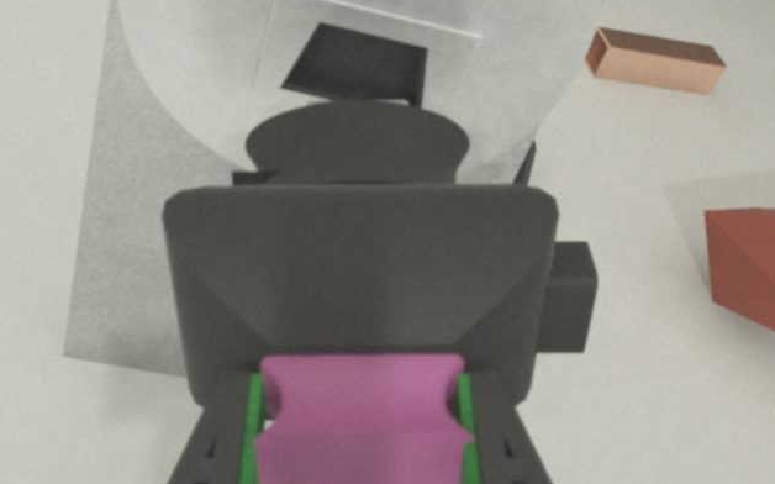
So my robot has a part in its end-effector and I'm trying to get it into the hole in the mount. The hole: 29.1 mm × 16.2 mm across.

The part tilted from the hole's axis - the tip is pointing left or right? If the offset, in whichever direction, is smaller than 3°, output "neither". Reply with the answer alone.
neither
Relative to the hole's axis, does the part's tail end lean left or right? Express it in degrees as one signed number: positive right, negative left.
1
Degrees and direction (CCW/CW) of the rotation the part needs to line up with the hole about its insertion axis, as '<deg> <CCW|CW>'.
16 CW
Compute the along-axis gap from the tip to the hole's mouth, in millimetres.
19.4
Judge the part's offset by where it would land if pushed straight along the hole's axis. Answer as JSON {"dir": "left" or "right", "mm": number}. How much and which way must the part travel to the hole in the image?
{"dir": "right", "mm": 1.0}
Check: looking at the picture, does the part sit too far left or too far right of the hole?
Too far left
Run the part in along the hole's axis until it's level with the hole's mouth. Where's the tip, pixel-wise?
(357, 71)
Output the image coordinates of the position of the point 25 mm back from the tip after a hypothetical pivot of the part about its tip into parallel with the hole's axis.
(356, 214)
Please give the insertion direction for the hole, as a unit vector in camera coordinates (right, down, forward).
[0.00, -0.63, 0.78]
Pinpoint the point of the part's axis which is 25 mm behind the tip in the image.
(358, 209)
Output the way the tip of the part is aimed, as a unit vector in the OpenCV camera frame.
[-0.01, -0.60, 0.80]
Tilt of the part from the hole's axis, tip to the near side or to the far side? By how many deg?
2° to the far side
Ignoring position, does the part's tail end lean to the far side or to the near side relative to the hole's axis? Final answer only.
Near side
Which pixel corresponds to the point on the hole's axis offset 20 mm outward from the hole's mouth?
(362, 128)
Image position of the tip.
(357, 127)
